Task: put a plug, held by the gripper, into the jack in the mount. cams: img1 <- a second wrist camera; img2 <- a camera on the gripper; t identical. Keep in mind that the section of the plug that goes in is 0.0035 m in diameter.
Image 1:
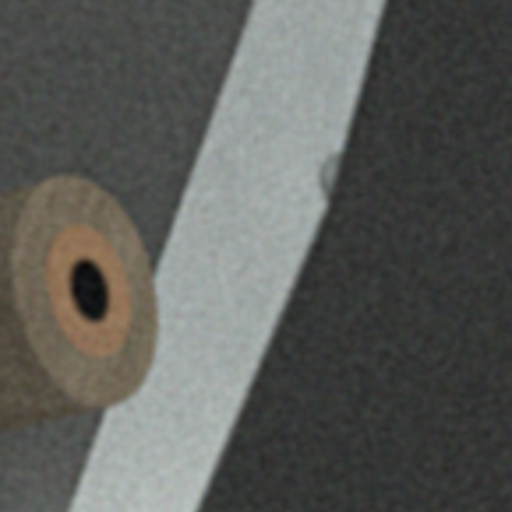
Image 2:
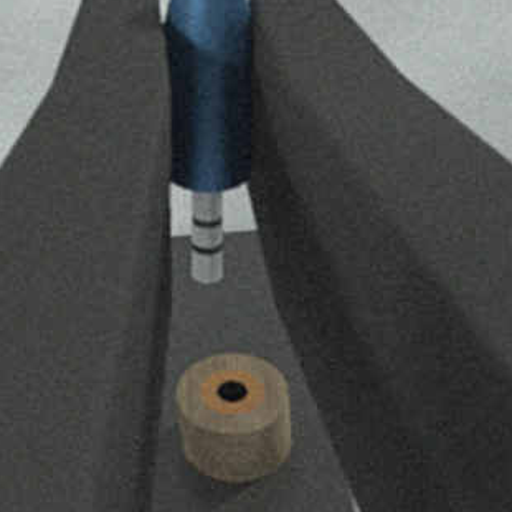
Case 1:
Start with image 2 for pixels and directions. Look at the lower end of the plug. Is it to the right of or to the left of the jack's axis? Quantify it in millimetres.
1.7 mm left
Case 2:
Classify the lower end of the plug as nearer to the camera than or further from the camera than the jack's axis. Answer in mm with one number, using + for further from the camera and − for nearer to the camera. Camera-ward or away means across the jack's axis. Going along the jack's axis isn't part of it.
1.3
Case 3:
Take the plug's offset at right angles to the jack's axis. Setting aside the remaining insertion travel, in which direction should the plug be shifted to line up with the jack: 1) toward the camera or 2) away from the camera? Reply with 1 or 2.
1
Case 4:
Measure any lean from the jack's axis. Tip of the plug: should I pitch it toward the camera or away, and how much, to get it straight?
Away, 2°
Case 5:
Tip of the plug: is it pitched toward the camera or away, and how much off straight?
Toward, 2°
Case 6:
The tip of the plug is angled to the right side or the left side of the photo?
It is angled to the left side.
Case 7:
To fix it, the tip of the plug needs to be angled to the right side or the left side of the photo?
It needs to be angled to the right side.
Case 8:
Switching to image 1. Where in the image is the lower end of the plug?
(329, 186)
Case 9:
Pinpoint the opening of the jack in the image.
(89, 290)
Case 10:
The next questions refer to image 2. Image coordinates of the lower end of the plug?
(207, 277)
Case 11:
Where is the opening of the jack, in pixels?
(232, 391)
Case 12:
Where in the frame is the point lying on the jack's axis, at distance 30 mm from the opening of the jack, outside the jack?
(213, 180)
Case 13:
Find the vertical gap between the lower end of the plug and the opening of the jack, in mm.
16.1
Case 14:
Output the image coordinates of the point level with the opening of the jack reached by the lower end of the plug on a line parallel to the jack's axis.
(217, 384)
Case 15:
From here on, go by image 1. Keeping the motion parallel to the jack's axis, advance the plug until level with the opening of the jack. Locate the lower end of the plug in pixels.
(79, 253)
